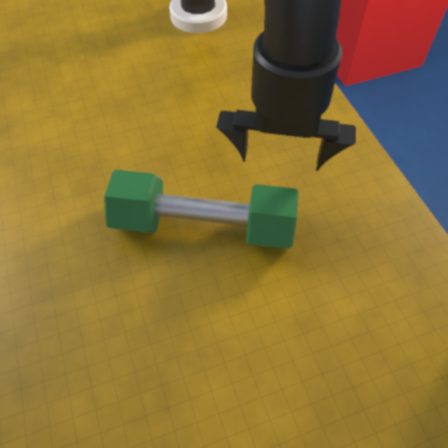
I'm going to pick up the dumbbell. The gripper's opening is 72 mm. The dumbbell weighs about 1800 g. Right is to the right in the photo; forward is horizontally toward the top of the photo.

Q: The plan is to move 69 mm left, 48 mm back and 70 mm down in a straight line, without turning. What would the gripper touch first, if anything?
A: The dumbbell
